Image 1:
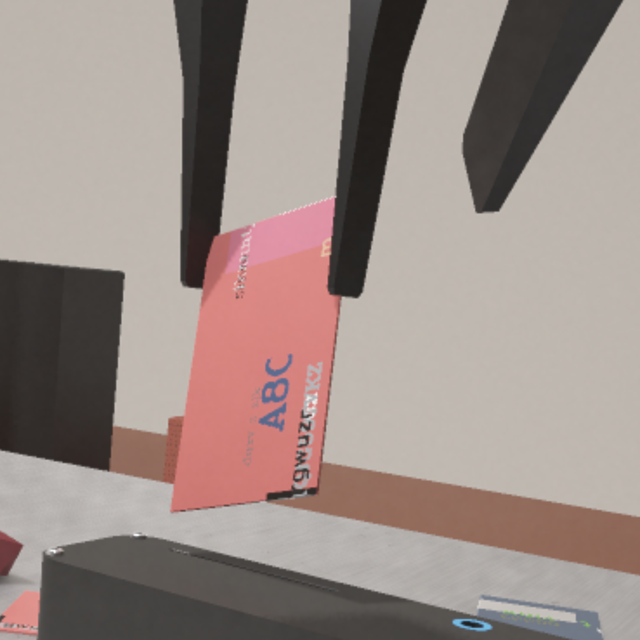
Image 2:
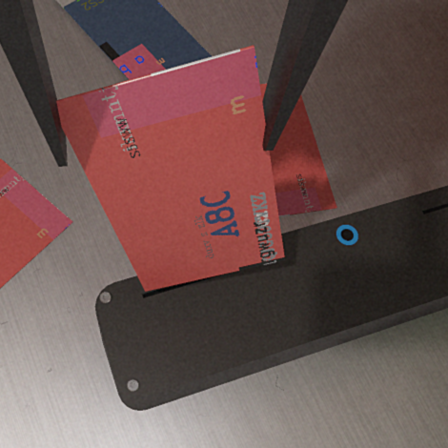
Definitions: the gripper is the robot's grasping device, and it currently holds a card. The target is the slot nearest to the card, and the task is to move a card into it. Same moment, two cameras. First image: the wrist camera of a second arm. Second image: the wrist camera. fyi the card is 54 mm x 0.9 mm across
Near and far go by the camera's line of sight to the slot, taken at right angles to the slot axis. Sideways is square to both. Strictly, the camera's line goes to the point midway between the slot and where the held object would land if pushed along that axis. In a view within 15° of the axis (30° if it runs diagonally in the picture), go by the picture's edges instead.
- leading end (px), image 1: (239,504)
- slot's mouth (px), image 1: (250,569)
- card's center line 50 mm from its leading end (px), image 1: (262,332)
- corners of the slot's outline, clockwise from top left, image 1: (171,550), (174,549), (335,589), (332,590)
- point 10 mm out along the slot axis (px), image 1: (253,533)
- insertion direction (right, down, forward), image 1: [-0.09, 0.97, 0.20]
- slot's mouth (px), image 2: (206,276)
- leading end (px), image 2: (213,275)
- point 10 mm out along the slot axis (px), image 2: (209,268)
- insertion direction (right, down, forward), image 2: [-0.08, 0.33, 0.94]
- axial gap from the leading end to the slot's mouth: 18.5 mm
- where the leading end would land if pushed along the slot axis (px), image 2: (207,290)
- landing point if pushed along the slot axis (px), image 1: (233,570)
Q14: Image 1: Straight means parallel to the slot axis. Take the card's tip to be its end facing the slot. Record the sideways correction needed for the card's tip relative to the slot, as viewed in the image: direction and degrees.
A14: Right, 2°
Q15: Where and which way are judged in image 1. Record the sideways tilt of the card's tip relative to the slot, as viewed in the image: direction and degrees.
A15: Left, 2°
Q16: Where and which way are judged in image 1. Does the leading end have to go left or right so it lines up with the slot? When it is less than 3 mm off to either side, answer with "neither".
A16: right
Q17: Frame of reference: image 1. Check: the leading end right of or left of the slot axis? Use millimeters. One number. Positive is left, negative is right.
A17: 4.5
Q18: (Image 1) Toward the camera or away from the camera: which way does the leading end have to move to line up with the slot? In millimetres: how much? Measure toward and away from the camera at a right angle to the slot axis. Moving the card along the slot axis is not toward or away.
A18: away, 4.2 mm
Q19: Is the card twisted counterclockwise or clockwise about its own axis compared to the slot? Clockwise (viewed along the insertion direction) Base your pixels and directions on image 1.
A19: clockwise
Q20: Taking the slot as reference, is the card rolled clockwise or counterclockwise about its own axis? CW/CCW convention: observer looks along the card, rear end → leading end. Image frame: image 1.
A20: clockwise
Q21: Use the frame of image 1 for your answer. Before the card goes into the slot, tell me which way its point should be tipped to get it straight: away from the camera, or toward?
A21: Away
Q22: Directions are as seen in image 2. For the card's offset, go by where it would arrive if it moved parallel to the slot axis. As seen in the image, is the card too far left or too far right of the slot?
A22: Too far right
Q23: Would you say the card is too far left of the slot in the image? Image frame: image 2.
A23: No
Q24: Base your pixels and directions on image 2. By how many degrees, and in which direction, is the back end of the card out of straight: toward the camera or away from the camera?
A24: 10°, away from the camera
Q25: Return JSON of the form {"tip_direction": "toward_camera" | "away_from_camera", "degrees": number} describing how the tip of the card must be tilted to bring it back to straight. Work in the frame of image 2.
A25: {"tip_direction": "away_from_camera", "degrees": 10}
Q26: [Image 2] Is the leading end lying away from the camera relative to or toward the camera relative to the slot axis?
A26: toward
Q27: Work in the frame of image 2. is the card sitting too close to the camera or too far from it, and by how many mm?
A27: too close to the camera, 5.6 mm
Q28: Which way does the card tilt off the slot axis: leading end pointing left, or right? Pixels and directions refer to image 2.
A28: right
